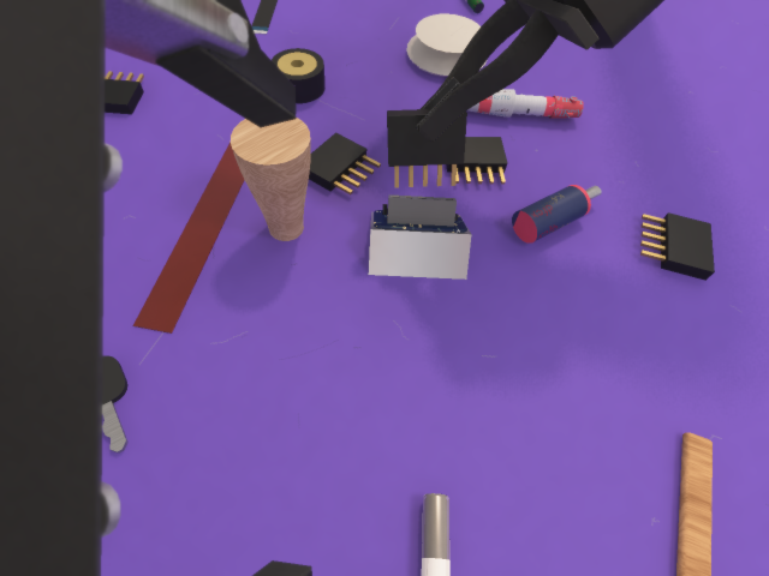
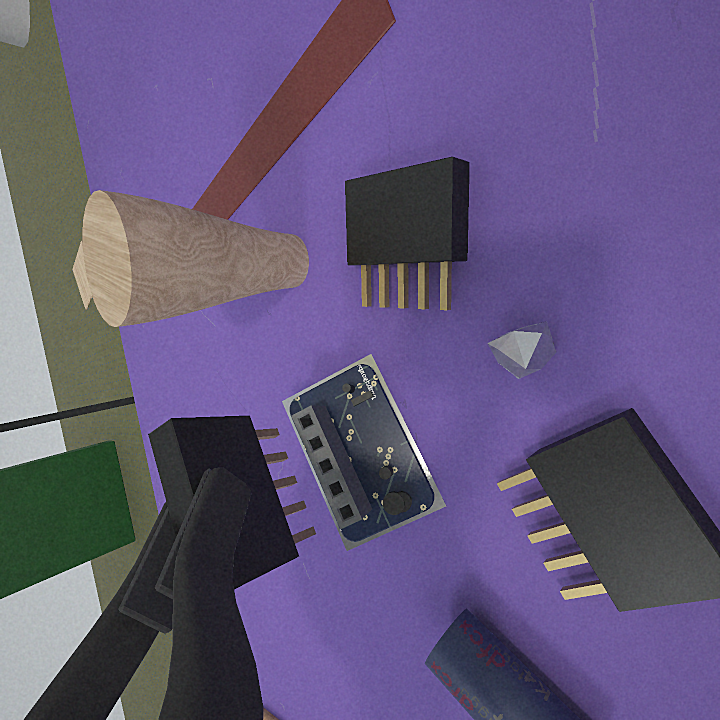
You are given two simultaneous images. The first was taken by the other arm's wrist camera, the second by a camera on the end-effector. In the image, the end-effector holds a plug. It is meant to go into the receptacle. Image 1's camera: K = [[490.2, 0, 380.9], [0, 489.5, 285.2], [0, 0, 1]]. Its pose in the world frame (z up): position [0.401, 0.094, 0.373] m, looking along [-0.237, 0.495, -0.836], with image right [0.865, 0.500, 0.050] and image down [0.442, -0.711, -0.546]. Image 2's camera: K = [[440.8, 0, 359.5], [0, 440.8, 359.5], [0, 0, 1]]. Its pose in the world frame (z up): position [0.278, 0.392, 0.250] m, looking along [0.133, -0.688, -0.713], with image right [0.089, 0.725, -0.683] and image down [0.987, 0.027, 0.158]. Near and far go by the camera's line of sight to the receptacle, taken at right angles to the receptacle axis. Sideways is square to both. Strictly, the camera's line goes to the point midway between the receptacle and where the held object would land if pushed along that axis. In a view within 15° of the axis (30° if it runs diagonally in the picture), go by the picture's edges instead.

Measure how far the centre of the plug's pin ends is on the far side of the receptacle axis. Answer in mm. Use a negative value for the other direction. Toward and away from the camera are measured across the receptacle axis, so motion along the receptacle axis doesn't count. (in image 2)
+8
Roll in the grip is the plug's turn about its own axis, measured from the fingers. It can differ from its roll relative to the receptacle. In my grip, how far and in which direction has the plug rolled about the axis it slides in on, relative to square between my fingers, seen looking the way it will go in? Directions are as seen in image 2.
3° clockwise
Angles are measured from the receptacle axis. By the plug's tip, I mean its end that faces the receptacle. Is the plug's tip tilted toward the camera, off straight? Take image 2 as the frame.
Yes.
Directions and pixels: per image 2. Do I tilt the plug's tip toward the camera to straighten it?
No.
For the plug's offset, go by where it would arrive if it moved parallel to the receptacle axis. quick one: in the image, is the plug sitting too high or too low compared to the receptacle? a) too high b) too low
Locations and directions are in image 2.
b
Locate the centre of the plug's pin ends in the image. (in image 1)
(425,185)
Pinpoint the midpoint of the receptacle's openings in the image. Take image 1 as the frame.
(422,198)
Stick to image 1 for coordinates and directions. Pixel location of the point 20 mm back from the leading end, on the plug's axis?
(425,152)
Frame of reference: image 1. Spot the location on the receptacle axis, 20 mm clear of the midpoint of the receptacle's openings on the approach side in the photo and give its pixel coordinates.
(425,163)
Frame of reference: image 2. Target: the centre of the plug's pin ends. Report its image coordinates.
(293,480)
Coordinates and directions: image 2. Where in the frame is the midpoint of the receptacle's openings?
(325,465)
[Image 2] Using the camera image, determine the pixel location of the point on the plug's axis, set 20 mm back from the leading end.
(248,491)
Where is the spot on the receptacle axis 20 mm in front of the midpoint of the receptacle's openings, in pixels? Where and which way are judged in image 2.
(302,473)
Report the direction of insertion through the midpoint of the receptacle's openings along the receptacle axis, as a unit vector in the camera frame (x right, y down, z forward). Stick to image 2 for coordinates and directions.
[0.24, 0.12, 0.96]
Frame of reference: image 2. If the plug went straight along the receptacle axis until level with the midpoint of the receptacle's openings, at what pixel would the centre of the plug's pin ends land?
(303,476)
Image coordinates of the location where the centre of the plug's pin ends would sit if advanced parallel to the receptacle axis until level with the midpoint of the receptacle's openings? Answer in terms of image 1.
(423,201)
